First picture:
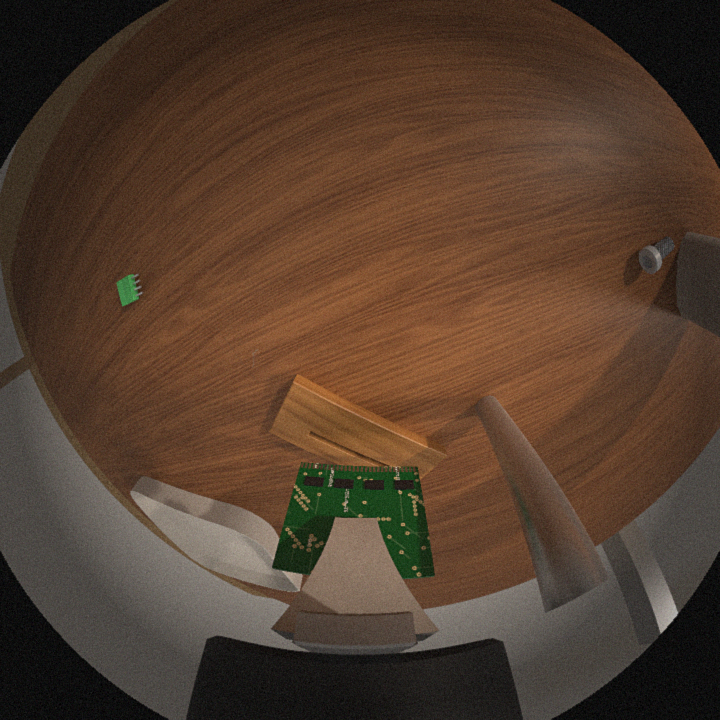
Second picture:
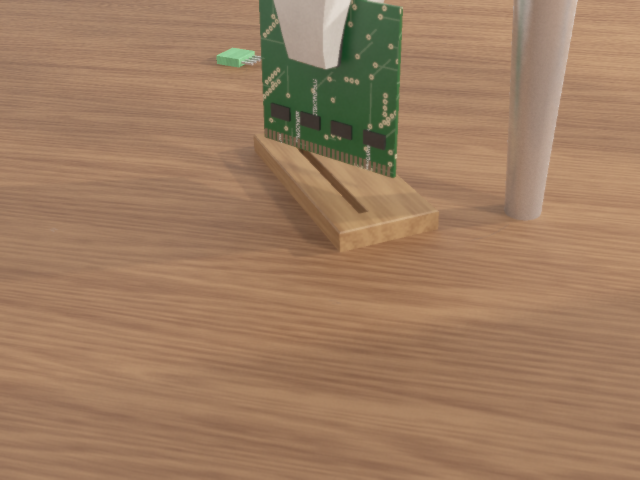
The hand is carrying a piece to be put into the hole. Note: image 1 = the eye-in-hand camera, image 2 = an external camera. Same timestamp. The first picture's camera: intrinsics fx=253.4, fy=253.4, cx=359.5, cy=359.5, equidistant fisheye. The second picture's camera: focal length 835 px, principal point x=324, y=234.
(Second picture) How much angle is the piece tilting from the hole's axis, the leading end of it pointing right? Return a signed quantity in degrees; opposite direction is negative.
-1
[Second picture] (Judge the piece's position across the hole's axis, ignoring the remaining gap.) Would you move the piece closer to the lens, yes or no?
Yes
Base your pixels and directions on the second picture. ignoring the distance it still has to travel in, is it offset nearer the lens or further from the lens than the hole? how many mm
further from the lens, 1.3 mm
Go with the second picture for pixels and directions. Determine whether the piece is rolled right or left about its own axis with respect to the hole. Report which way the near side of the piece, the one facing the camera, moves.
right
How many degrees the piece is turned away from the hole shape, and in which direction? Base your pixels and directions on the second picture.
29° counterclockwise
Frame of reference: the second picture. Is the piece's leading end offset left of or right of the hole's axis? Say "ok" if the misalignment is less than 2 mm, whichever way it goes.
ok
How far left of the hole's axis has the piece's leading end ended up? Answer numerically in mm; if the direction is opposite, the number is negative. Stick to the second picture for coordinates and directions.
0.5
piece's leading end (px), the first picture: x=359, y=466
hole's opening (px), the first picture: x=362, y=457
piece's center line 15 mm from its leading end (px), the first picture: x=357, y=490
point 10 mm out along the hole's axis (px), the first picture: x=361, y=471
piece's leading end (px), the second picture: x=326, y=156
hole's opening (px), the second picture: x=328, y=176
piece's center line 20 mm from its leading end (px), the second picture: x=326, y=104
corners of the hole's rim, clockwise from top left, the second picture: x=295, y=146, x=303, y=144, x=368, y=211, x=359, y=213
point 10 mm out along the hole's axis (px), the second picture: x=328, y=151
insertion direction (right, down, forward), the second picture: [0.02, 0.86, 0.50]
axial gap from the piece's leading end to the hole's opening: 7.4 mm
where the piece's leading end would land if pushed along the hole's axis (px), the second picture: x=327, y=174
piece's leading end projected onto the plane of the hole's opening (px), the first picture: x=359, y=456
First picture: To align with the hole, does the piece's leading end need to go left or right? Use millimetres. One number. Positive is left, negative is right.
-1.2
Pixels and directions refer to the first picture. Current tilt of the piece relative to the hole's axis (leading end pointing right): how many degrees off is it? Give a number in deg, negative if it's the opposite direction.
-1
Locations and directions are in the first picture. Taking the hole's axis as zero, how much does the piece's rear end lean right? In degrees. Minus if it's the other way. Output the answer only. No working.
1
